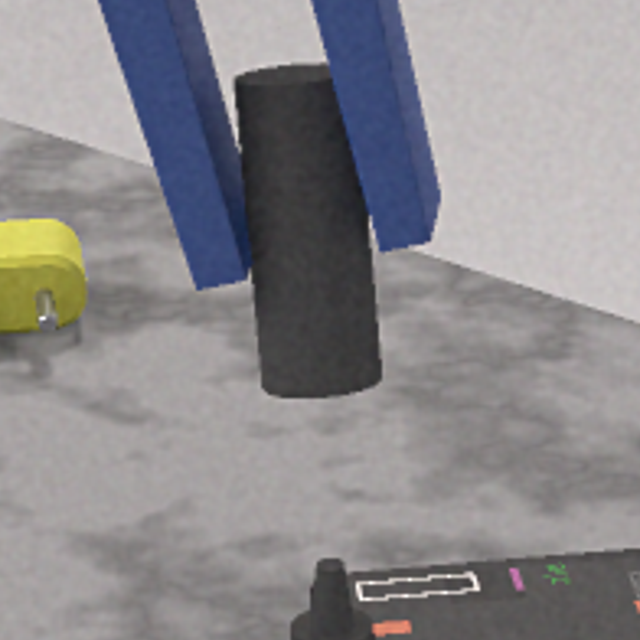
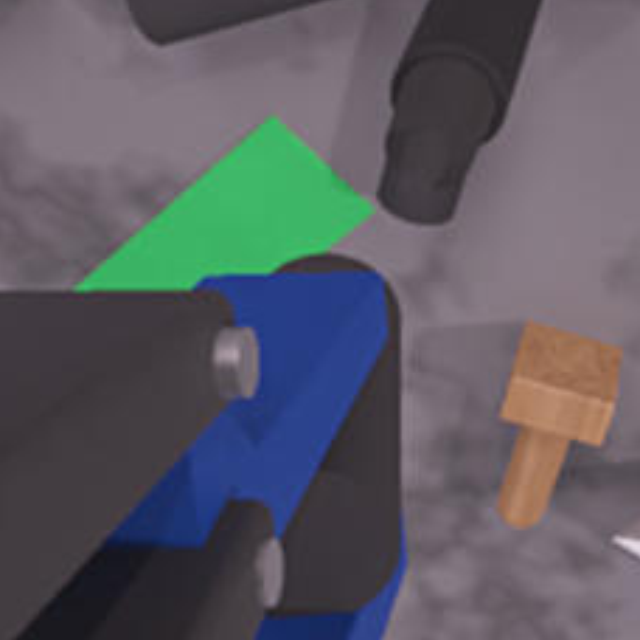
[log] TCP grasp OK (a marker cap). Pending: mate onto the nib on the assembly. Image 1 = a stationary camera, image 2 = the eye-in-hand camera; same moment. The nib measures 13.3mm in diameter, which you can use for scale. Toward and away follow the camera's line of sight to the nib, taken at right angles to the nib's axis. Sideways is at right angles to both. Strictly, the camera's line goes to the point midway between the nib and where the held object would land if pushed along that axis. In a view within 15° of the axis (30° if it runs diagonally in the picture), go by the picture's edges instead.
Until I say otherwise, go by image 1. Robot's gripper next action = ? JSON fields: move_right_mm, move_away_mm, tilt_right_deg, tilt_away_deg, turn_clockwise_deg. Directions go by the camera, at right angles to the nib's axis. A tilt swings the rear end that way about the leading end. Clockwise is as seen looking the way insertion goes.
{"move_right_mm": 0.2, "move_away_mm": 4.3, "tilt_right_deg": 3, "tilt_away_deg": -12, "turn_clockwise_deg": 0}
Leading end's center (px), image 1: [322, 384]
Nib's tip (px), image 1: [330, 564]
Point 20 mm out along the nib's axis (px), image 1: [325, 437]
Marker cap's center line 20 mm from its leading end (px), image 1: [309, 243]
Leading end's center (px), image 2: [326, 318]
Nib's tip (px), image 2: [414, 186]
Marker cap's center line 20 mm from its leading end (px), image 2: [318, 410]
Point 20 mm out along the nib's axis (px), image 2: [382, 268]
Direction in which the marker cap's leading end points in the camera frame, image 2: [-0.17, -0.46, 0.87]
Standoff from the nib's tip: 0.030 m
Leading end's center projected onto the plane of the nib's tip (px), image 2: [381, 188]
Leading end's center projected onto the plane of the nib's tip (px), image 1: [328, 578]
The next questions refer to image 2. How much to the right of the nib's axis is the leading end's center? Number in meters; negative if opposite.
-0.004
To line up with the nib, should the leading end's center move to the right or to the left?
Right
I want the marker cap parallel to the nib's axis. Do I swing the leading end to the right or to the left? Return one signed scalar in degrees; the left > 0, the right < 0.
-8
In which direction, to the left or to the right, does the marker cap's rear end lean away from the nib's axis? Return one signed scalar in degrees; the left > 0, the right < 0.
-8
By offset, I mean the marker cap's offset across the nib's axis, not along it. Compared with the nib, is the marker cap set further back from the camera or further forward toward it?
Further back
